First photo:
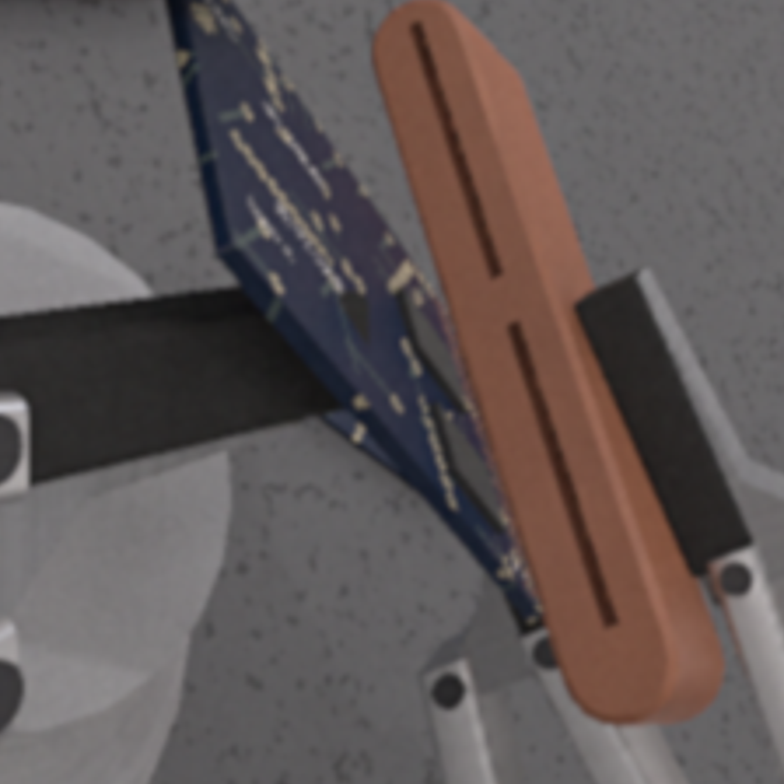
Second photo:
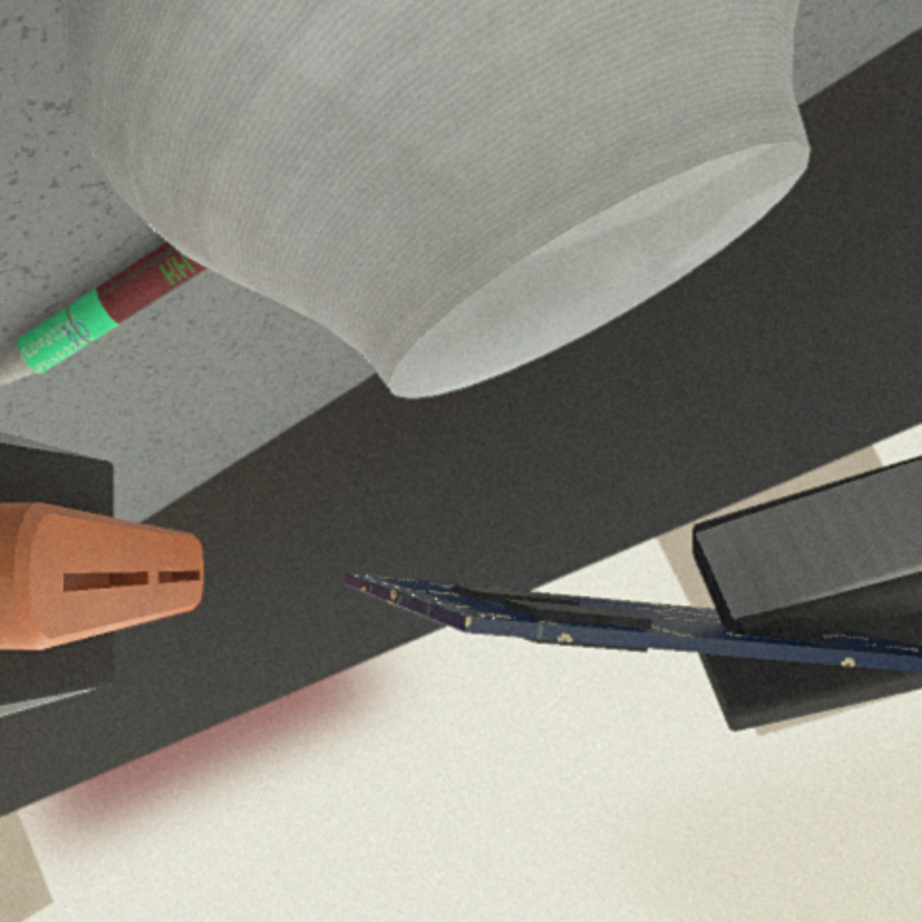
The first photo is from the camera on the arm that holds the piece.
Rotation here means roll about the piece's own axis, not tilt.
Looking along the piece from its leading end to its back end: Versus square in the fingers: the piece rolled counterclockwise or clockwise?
clockwise
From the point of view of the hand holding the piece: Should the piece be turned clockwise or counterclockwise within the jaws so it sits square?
clockwise
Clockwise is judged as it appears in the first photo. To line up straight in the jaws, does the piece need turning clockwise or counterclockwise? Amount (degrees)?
32° clockwise
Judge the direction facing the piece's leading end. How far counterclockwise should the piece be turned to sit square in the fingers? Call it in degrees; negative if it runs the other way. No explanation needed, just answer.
32
